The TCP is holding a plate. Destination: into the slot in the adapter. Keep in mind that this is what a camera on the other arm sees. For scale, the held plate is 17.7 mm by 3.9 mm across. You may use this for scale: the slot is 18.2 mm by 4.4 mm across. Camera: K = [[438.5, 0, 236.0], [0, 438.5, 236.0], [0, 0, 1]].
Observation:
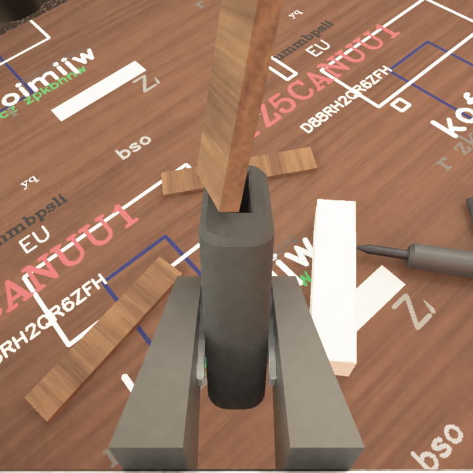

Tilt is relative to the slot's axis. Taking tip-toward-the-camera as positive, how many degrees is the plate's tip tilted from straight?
3 degrees
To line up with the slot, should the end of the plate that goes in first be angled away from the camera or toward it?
away
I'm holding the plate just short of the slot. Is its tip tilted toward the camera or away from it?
Toward the camera.
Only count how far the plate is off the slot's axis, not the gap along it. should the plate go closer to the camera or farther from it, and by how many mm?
farther from the camera, 5 mm
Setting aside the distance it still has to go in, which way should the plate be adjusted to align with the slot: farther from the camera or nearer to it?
Farther
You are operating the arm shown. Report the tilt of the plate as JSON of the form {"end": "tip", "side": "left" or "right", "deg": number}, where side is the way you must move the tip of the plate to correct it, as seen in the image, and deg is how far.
{"end": "tip", "side": "right", "deg": 11}
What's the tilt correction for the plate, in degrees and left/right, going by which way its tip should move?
11° right
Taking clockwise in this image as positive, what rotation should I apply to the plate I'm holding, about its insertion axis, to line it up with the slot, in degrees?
+18°
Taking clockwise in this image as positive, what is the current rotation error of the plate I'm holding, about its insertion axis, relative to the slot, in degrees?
-18°
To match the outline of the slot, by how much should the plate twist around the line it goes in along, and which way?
Clockwise, 18°.
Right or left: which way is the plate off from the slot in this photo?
It's off to the left.
